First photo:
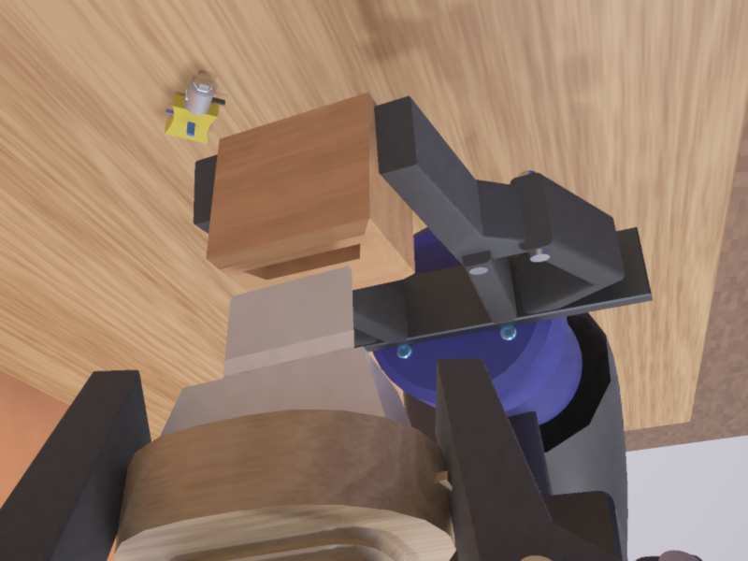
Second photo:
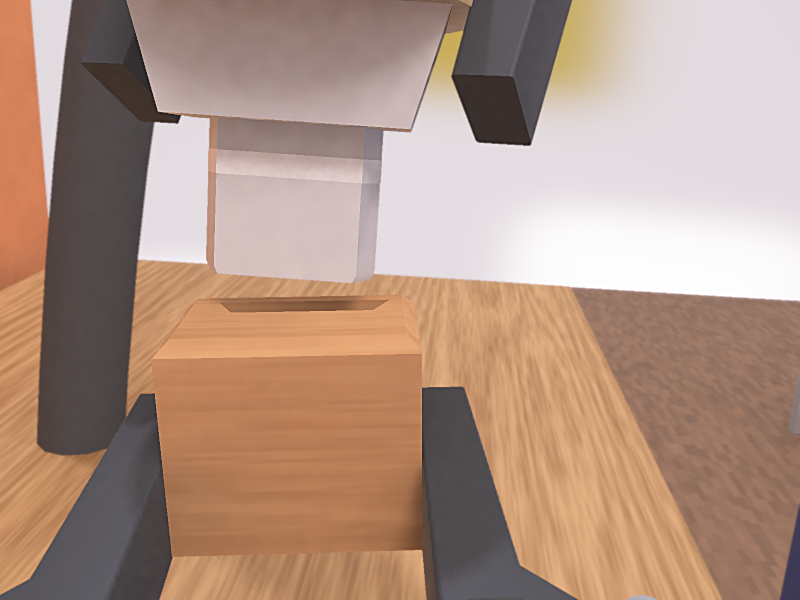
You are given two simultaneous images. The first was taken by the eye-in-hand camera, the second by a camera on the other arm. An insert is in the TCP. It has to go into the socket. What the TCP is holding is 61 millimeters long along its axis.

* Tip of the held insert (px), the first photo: [295, 287]
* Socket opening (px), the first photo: [306, 263]
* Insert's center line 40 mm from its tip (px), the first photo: [289, 493]
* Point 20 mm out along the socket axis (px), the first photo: [302, 361]
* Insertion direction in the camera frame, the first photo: [-0.01, -0.88, 0.47]
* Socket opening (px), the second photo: [303, 306]
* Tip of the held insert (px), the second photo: [287, 275]
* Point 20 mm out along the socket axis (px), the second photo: [297, 169]
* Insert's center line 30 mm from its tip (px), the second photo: [296, 61]
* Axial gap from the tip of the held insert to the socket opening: 5 mm
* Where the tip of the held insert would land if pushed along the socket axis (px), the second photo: [288, 306]
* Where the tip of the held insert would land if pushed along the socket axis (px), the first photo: [296, 266]
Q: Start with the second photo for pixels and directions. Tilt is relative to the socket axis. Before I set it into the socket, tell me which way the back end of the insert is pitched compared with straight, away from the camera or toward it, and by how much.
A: Away from the camera by 6°
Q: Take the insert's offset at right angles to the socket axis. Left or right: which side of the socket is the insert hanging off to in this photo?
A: left
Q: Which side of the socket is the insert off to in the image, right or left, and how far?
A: Left, 2 mm
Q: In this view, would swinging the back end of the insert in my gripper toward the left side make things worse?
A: No
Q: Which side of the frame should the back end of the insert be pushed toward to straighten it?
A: Left
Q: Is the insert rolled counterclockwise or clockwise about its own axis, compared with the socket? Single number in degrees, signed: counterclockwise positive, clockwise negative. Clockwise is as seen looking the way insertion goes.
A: -3
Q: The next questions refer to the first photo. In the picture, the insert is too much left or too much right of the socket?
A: Too much left
